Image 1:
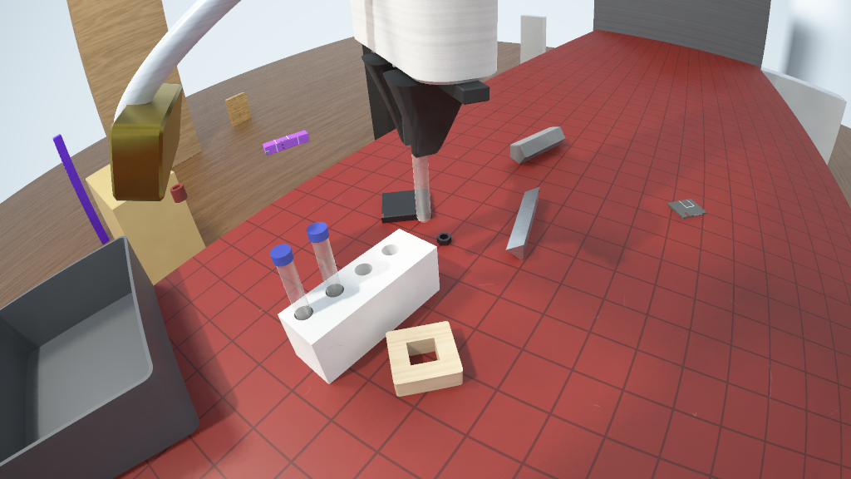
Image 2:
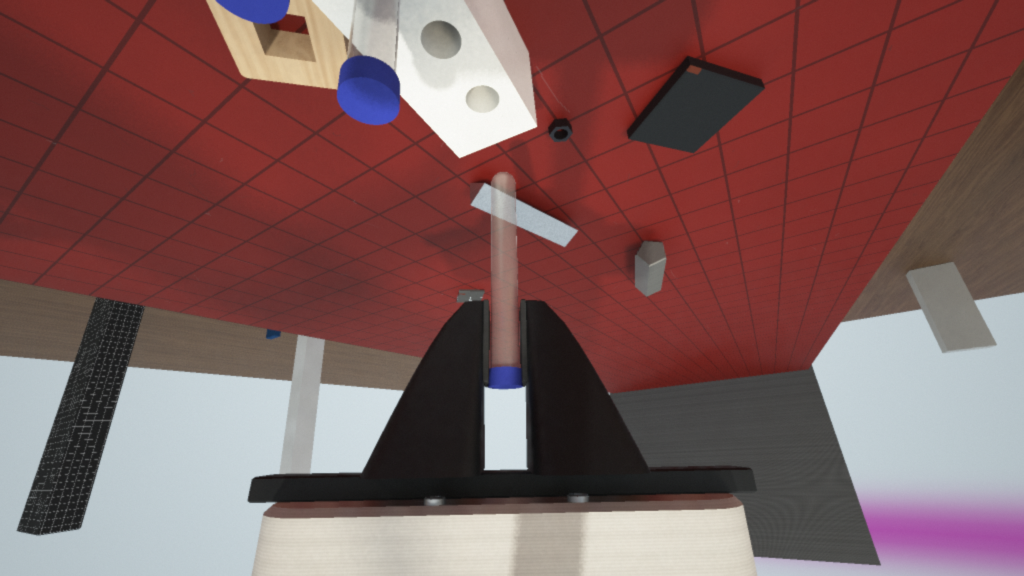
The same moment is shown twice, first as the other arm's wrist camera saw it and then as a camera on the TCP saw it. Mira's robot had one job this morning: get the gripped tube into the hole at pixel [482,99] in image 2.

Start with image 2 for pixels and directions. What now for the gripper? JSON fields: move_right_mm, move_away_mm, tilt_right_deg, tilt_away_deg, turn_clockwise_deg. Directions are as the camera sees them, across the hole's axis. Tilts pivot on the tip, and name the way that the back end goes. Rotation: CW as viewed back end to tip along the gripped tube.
{"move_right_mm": -5.4, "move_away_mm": -25.5, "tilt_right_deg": 3, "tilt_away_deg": 0, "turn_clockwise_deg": 0}
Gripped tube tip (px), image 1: (424, 220)
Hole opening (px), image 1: (390, 249)
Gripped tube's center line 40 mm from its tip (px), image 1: (420, 164)
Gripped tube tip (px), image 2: (503, 174)
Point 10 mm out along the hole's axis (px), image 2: (483, 124)
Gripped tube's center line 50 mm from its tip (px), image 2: (504, 303)
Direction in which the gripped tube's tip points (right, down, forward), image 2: [-0.02, -0.93, 0.37]
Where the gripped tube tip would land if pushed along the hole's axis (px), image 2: (501, 154)
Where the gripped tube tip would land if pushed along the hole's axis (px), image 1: (425, 233)

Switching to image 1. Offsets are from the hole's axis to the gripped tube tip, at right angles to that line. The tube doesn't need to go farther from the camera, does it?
No, it doesn't.
